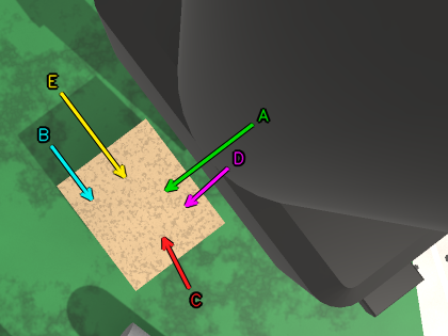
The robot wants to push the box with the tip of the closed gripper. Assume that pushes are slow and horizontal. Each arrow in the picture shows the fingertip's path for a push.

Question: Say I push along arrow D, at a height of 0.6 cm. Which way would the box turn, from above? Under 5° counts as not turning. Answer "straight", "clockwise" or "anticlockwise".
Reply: clockwise
